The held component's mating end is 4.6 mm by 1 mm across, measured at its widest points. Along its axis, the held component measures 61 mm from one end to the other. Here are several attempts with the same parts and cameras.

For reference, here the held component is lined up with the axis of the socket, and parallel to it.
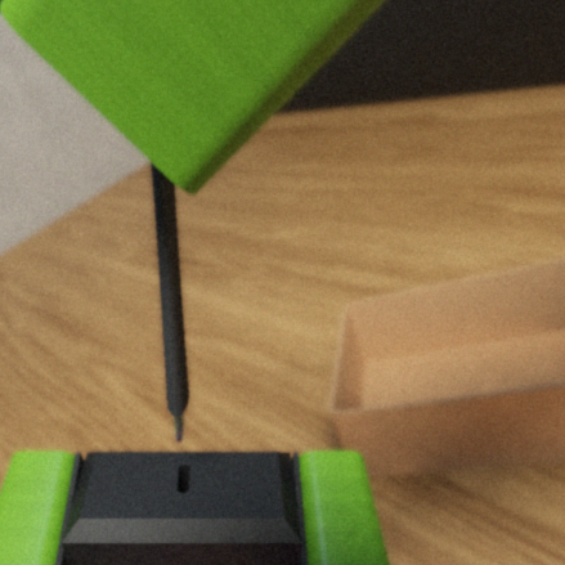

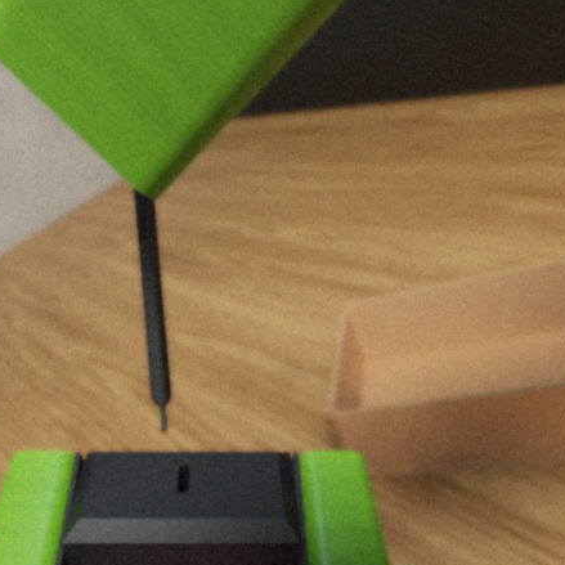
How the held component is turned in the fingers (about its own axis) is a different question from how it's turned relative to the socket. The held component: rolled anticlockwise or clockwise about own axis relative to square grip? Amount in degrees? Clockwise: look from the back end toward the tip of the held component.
Anticlockwise, 13°
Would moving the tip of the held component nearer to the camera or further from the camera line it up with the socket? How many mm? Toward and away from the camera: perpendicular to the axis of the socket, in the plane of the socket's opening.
Nearer, 4 mm
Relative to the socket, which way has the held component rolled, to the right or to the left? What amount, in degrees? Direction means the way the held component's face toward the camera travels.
Right, 9°
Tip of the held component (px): (163, 423)
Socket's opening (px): (183, 478)
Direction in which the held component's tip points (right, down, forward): [0.00, 0.78, 0.62]

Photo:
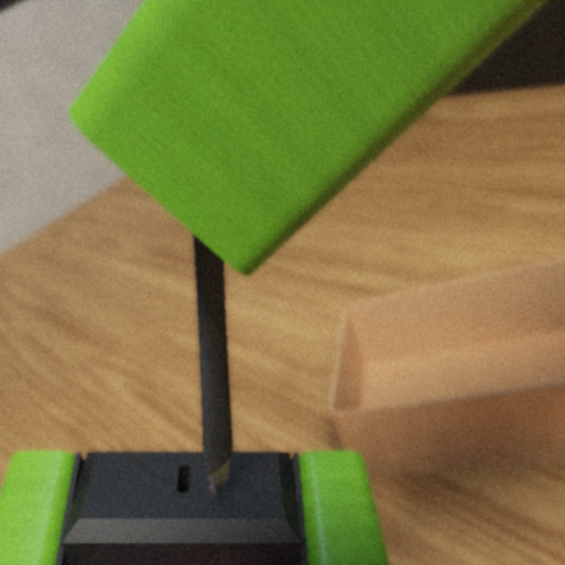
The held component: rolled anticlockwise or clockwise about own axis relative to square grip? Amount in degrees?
Clockwise, 21°
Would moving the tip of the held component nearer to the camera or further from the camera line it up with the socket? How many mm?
Further, 5 mm
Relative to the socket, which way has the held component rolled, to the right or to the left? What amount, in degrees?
Left, 21°
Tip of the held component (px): (220, 487)
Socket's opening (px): (183, 478)
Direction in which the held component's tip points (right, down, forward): [0.03, 0.80, 0.59]

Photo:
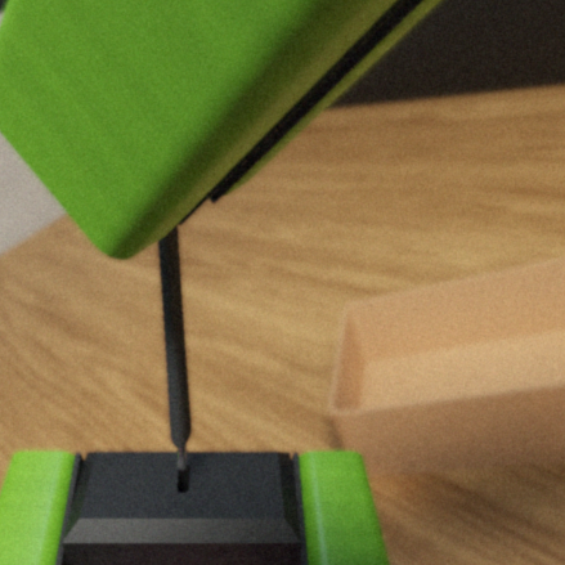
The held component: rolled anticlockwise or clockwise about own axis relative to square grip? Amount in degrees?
Anticlockwise, 28°
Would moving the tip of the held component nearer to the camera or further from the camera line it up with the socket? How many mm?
0 mm
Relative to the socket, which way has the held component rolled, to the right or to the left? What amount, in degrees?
0°
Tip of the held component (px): (183, 460)
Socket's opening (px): (183, 478)
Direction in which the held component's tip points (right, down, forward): [0.00, 0.78, 0.63]

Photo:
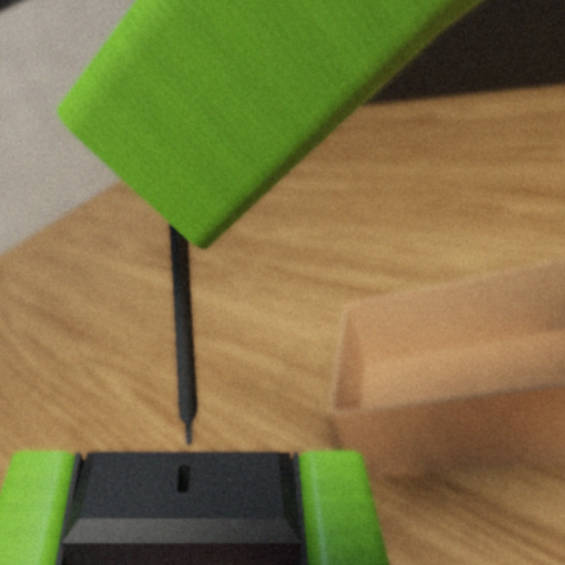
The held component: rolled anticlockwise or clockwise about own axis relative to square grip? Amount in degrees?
0°
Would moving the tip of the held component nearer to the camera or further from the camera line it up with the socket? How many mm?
Nearer, 7 mm
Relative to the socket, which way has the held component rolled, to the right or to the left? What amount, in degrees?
0°
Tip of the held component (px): (189, 437)
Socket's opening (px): (183, 478)
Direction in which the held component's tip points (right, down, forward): [0.00, 0.78, 0.63]
